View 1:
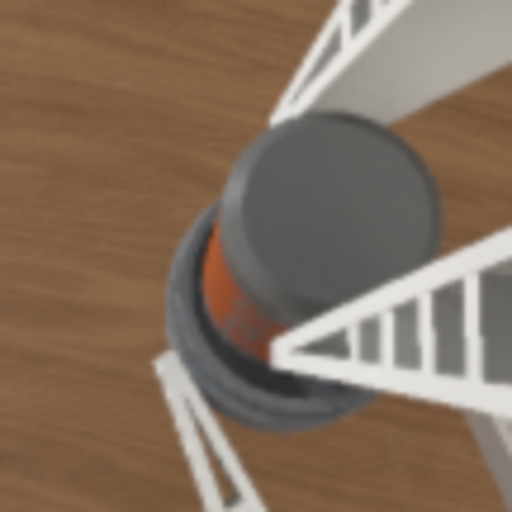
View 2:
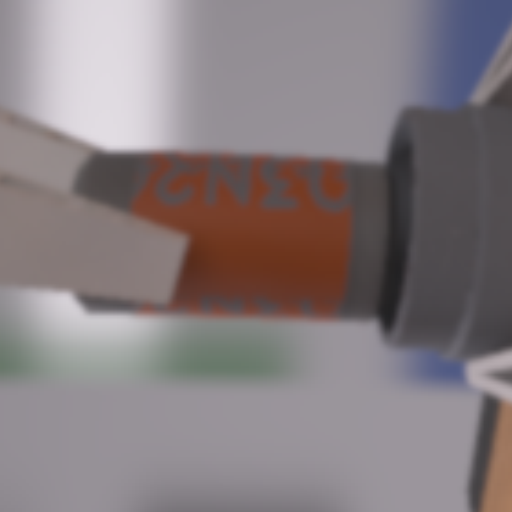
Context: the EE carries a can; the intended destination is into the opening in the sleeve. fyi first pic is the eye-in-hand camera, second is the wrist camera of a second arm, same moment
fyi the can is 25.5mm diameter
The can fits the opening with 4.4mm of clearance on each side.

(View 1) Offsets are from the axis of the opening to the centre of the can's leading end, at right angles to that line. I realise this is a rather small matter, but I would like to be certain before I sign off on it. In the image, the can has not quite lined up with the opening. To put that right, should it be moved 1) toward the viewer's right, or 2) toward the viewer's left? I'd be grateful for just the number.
1
